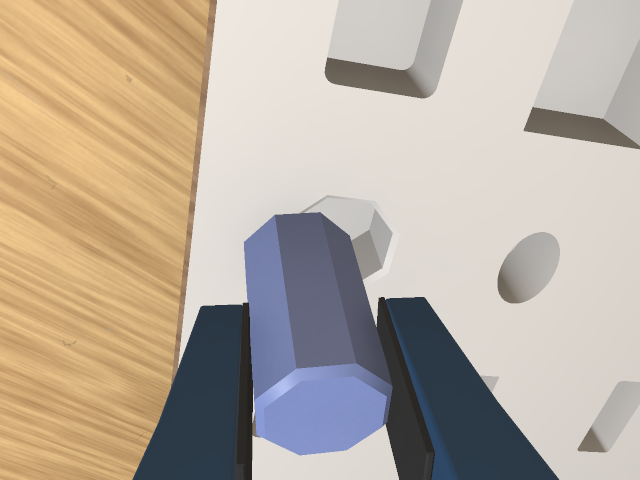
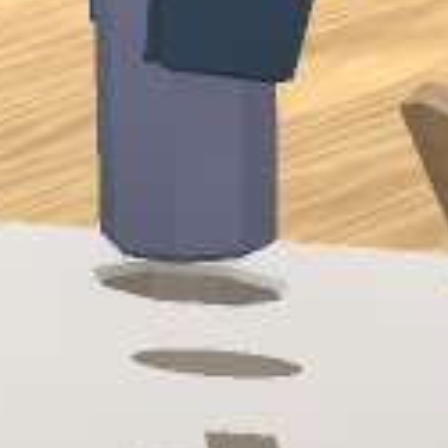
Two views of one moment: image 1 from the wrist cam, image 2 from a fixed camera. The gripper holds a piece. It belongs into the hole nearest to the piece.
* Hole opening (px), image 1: x=338, y=248
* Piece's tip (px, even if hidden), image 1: x=296, y=251
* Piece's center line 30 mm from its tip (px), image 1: x=320, y=391
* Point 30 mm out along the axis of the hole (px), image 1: x=368, y=366
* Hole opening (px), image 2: x=192, y=282
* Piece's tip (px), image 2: x=189, y=243
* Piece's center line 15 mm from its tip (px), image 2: x=186, y=108
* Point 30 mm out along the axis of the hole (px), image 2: x=213, y=3
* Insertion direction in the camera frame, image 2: [-0.12, 0.96, 0.26]
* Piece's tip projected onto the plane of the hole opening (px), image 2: x=187, y=267
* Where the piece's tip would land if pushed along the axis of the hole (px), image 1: x=295, y=243
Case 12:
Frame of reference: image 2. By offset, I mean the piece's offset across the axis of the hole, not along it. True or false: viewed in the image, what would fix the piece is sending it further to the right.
True
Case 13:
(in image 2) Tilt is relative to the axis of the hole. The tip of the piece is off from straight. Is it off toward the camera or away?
away
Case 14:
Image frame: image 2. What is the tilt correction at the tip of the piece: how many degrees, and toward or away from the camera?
3° toward the camera
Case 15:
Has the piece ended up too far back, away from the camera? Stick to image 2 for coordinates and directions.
Yes
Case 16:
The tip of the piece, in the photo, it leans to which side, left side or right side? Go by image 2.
right
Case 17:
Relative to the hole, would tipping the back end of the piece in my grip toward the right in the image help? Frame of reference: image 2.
Yes
